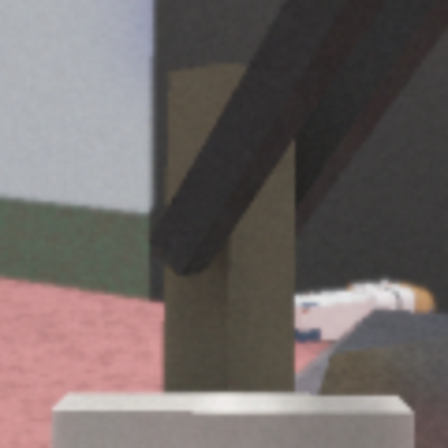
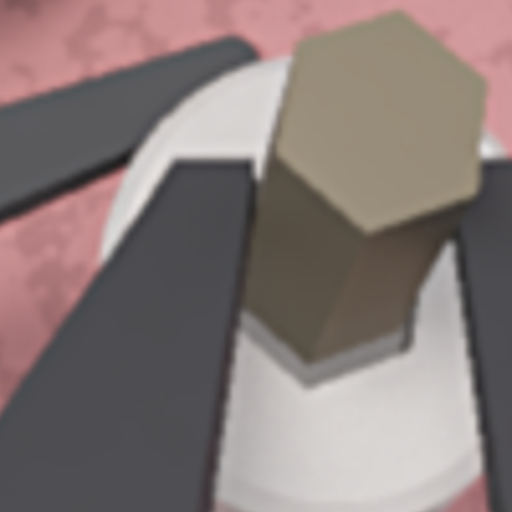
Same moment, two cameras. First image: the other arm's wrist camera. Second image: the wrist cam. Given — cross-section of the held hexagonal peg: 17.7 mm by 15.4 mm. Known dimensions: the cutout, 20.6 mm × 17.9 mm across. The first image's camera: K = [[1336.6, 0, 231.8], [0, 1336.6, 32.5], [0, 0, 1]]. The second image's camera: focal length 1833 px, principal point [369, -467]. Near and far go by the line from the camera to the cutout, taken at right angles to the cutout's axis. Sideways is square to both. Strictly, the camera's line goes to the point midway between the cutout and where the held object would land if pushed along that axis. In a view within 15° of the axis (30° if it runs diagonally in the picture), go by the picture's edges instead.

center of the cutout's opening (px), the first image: [234, 395]
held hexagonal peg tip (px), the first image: [229, 394]
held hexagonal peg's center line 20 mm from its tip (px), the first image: [230, 224]
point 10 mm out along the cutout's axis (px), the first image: [235, 309]
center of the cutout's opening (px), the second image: [325, 273]
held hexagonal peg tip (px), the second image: [323, 265]
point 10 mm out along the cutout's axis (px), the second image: [339, 239]
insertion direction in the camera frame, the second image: [-0.14, 0.61, 0.78]
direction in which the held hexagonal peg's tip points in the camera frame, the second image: [-0.14, 0.61, 0.78]
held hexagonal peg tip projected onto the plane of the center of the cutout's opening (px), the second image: [323, 266]
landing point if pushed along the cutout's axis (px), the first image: [229, 395]

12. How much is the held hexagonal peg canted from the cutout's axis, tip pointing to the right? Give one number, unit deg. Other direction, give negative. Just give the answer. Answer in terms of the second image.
0

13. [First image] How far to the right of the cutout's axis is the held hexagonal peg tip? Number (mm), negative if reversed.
-1
